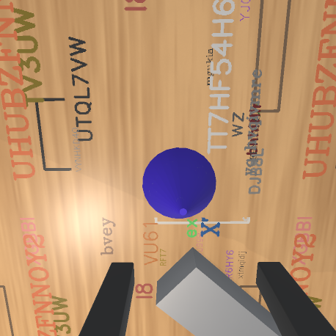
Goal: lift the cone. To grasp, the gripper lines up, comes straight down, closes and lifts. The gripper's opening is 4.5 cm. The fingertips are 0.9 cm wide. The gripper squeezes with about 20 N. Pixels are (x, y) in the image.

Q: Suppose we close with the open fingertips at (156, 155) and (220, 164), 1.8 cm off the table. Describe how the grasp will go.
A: A finger catches its edge, and pushes it aside.
